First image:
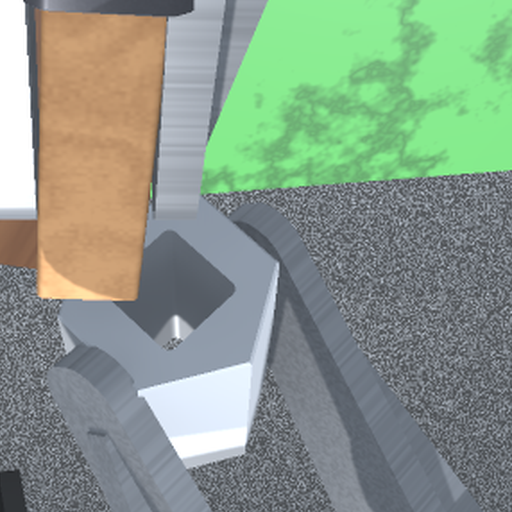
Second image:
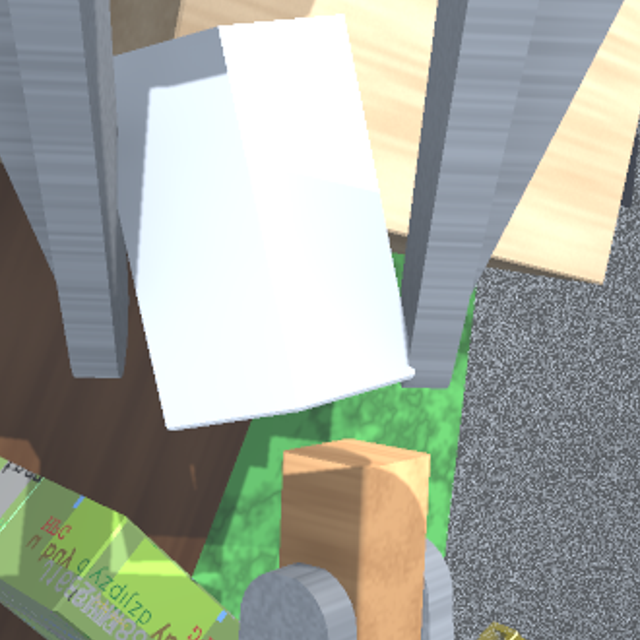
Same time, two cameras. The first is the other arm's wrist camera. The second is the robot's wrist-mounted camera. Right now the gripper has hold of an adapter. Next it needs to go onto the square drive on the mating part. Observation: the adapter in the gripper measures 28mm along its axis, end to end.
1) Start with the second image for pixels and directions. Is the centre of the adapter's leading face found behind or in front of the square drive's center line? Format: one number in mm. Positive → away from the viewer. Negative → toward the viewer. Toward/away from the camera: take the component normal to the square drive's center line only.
-5.7

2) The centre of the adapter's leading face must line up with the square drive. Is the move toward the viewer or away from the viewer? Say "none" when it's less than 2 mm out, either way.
away

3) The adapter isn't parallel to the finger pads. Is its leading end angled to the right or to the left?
right

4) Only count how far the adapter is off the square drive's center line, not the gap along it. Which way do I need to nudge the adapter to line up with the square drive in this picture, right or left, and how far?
Right, 6.1 mm

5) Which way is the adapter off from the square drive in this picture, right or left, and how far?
Left, 6.1 mm

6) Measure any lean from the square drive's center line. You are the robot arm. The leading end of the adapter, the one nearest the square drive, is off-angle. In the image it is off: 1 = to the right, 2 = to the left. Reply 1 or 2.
1

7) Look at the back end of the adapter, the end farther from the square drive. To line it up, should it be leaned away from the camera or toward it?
Toward it

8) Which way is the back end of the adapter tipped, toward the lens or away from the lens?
Away from the lens
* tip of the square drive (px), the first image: (87, 259)
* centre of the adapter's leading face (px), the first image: (169, 288)
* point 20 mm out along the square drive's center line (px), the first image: (80, 375)
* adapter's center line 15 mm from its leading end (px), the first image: (172, 346)
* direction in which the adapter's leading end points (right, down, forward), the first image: [-0.02, -0.42, -0.91]
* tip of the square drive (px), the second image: (356, 452)
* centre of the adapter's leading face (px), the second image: (286, 398)
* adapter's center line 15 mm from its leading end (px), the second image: (248, 217)
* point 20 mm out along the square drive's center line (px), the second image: (366, 220)
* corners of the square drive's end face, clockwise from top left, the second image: (279, 451), (349, 438), (433, 454), (365, 469)
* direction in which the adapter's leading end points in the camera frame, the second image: [0.20, 0.97, 0.13]
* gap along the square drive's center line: 5.5 mm
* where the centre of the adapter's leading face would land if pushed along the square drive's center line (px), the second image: (284, 463)
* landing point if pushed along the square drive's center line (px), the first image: (174, 254)
